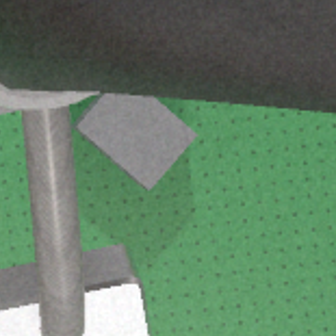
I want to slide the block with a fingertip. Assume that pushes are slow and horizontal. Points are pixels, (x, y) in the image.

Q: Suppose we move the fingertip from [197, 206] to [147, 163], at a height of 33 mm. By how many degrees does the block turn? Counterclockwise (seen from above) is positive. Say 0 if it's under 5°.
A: -20
